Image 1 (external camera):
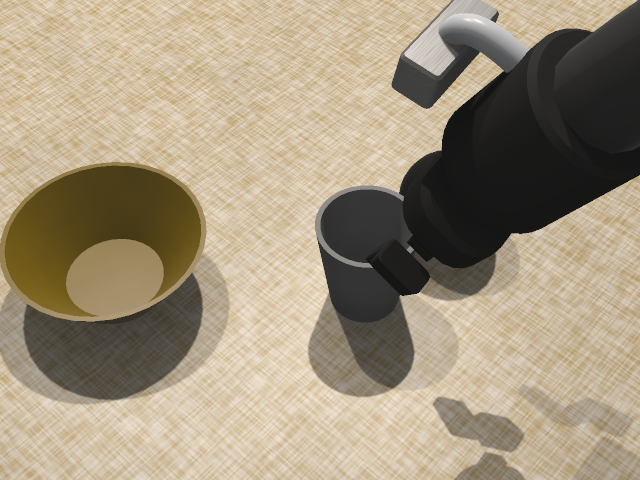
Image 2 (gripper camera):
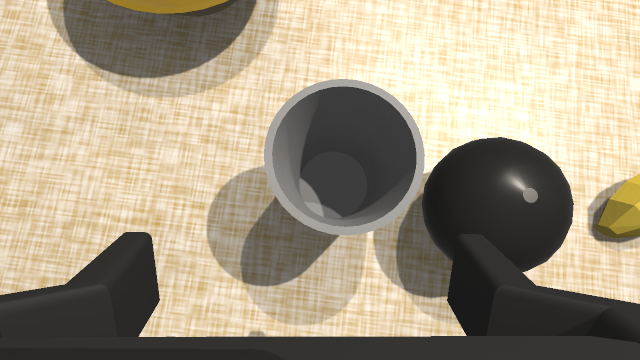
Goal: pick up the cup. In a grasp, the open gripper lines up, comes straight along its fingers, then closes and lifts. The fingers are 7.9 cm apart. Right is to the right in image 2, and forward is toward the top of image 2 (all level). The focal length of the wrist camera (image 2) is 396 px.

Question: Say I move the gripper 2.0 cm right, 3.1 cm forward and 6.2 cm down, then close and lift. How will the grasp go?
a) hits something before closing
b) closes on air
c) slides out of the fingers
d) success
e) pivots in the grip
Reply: d
